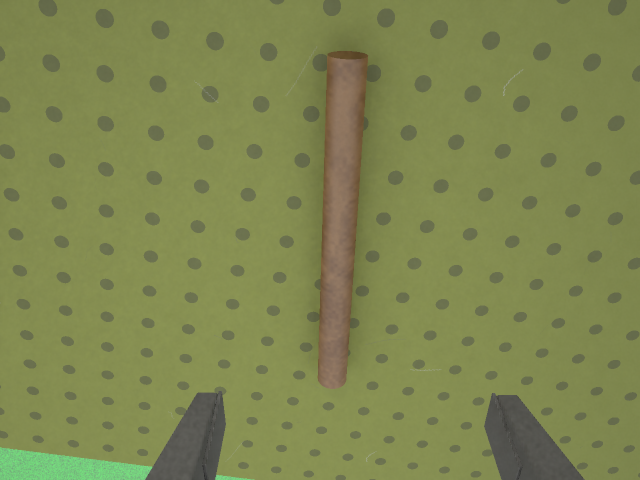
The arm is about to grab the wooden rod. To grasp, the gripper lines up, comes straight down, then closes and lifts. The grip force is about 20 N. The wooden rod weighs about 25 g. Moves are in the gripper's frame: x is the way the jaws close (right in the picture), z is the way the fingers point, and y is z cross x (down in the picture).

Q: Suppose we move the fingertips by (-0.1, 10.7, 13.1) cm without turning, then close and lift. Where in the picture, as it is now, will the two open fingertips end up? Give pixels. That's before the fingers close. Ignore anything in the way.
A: (273, 361) and (394, 362)

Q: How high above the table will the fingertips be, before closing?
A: 0.8 cm

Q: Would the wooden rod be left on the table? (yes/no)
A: no

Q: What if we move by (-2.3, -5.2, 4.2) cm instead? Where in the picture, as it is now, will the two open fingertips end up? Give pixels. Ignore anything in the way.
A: (152, 163) and (398, 164)

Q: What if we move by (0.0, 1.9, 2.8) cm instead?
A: (242, 381) and (454, 382)
